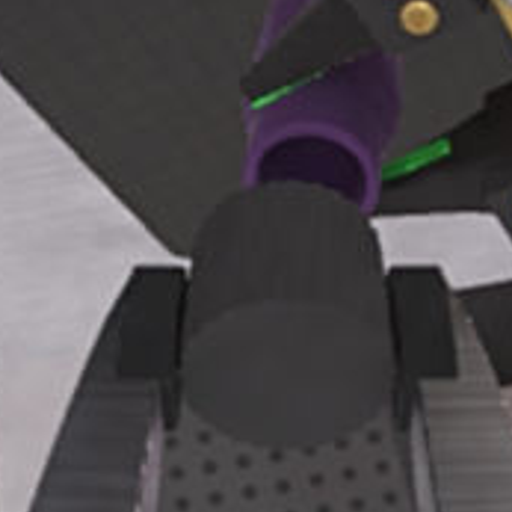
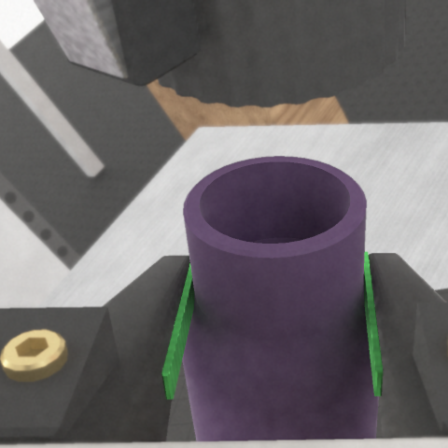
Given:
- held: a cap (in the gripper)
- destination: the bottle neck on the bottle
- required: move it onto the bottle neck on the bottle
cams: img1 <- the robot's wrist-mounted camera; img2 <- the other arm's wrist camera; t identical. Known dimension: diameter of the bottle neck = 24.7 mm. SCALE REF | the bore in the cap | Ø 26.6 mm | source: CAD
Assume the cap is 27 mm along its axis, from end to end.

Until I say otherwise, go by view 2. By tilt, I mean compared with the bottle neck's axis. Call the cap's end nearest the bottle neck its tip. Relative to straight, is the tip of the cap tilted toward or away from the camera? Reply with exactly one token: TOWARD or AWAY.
AWAY
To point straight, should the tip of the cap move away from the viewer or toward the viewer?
toward
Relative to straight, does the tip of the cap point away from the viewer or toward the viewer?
away
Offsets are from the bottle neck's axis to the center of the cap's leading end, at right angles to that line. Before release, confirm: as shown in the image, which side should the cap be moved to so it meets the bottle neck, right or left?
Left
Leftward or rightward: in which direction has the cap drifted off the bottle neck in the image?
Rightward
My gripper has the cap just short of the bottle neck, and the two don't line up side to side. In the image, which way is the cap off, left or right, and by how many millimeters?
Right, 0.9 mm
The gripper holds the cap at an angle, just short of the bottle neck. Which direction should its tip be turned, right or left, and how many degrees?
Left, 3.6 degrees
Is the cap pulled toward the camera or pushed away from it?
pushed
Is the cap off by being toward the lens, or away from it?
Away from the lens, 1.7 mm.
